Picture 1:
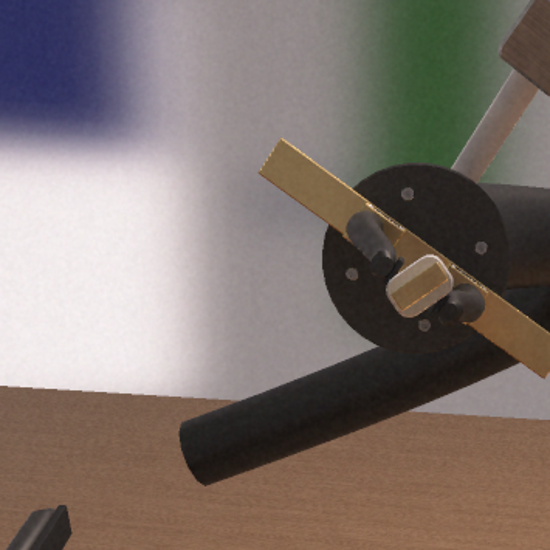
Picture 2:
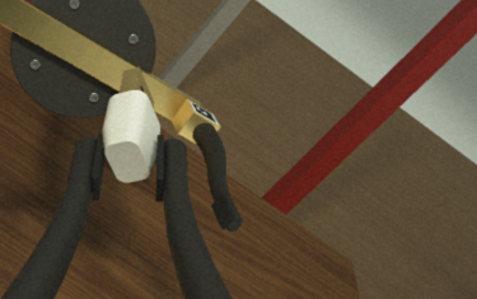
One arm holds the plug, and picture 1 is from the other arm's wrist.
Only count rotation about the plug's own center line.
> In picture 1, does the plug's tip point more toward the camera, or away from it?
Toward
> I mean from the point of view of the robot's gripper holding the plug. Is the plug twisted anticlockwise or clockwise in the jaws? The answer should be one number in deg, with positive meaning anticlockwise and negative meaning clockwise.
+20
